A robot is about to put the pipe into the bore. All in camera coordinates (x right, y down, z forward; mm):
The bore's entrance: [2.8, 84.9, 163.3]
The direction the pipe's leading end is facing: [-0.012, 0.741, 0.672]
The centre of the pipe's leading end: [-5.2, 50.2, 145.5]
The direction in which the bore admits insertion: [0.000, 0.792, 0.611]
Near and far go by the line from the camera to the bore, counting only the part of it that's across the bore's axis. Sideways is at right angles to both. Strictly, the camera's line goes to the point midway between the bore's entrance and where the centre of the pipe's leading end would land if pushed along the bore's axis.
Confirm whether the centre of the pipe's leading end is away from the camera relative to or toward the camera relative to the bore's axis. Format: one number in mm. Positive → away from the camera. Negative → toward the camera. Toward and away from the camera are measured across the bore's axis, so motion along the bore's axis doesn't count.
+7
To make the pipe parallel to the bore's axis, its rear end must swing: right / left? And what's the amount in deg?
Left, 1°
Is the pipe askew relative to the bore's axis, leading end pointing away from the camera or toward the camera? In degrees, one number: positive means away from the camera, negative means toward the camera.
+5
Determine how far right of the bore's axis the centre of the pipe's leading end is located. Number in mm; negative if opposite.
-8
